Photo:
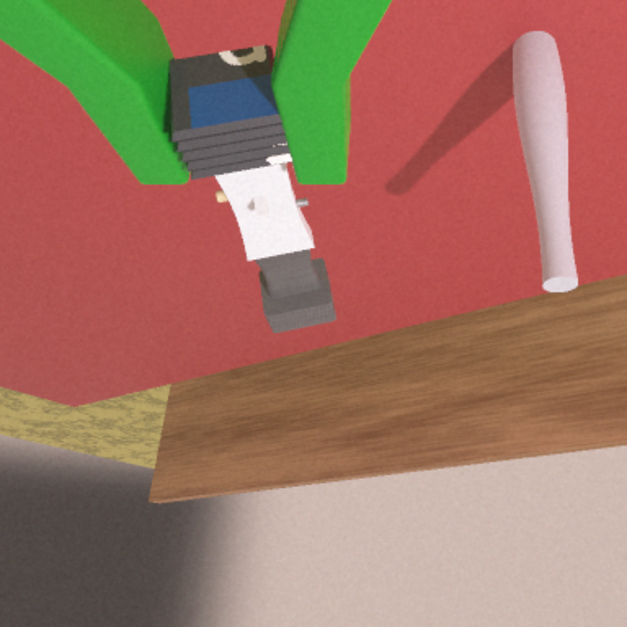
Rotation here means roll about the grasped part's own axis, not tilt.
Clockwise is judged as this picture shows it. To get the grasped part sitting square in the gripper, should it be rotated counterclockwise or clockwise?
Clockwise
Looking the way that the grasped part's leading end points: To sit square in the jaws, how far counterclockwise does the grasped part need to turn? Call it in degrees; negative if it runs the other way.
-13
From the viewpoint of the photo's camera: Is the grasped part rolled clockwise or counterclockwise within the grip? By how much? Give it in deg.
13° counterclockwise
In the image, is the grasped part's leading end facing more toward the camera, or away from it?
Away
